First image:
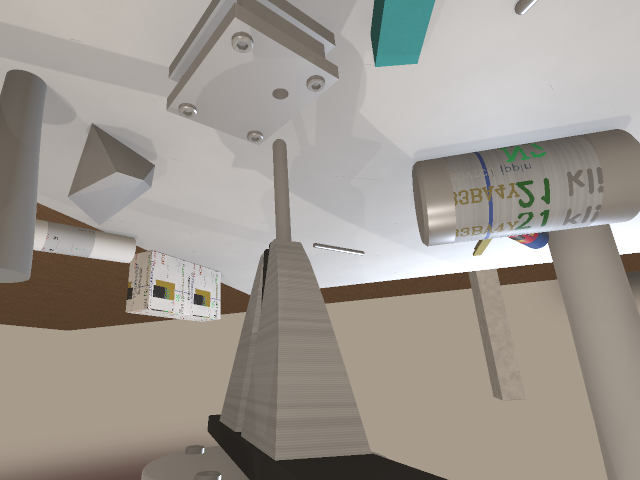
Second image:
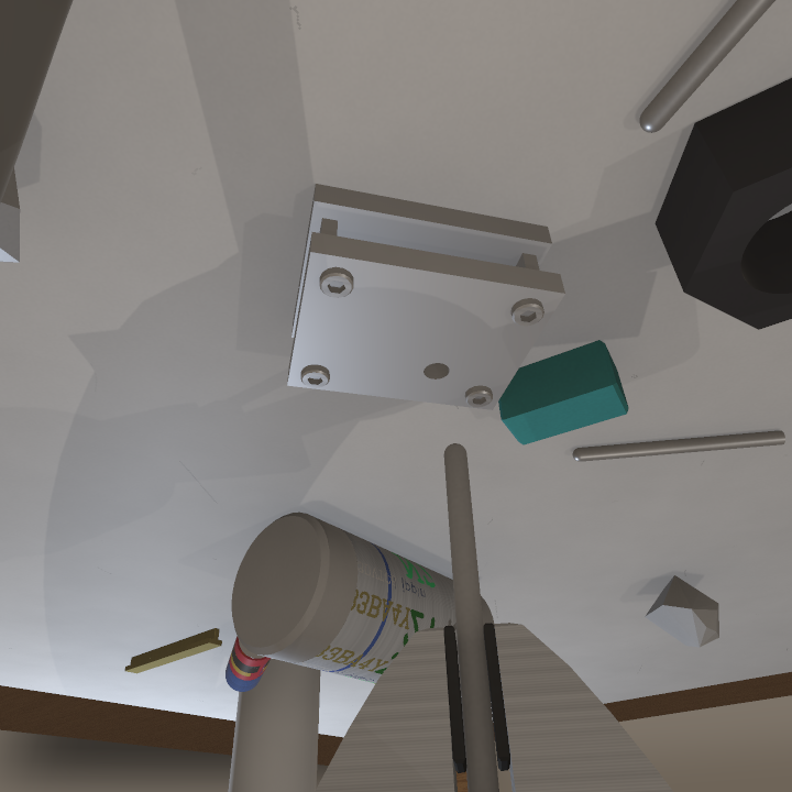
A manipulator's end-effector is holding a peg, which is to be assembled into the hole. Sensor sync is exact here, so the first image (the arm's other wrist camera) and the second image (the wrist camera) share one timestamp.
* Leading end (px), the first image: (279, 140)
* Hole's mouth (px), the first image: (280, 93)
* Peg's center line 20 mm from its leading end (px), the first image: (281, 197)
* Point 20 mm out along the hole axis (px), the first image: (282, 144)
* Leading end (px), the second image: (454, 445)
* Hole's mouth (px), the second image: (436, 371)
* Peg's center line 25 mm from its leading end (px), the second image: (465, 569)
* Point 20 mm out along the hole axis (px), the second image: (443, 450)
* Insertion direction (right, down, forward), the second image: [-0.03, -0.80, 0.59]
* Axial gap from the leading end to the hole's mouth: 20.2 mm
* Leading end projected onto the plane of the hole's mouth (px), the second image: (446, 365)
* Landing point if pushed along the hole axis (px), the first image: (277, 88)
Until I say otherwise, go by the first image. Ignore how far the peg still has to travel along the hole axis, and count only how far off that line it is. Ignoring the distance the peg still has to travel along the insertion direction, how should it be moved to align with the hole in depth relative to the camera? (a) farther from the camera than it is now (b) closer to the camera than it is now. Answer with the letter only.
a
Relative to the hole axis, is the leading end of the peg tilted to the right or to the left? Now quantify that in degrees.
0°
